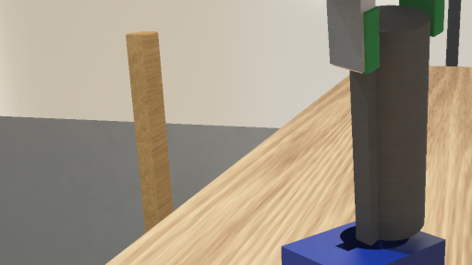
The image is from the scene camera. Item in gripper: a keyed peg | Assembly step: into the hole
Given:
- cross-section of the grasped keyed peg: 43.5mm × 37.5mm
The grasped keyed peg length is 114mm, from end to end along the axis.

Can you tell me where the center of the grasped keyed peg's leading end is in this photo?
(390, 220)

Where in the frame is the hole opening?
(374, 236)

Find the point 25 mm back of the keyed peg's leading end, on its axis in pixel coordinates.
(390, 181)

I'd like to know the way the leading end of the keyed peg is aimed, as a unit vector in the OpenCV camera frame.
[0.03, 0.84, 0.55]

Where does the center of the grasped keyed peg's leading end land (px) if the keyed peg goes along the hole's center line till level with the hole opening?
(390, 231)

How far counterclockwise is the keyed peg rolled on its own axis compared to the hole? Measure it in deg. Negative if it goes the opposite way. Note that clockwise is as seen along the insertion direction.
+8

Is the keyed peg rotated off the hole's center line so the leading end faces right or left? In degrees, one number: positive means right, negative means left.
+2

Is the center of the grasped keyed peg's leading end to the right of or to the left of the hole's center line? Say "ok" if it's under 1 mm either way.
Right

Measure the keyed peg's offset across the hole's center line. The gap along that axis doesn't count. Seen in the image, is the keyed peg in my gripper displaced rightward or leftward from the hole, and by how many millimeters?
Rightward, 9 mm

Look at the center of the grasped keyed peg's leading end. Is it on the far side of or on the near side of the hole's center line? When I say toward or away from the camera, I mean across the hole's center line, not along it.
Far side

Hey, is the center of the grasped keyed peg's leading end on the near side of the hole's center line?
No

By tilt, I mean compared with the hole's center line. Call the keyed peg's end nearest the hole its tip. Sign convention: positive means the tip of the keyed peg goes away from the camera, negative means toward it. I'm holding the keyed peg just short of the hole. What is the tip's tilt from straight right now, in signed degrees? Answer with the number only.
15

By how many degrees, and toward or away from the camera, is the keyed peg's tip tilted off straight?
15 degrees, away from the camera.
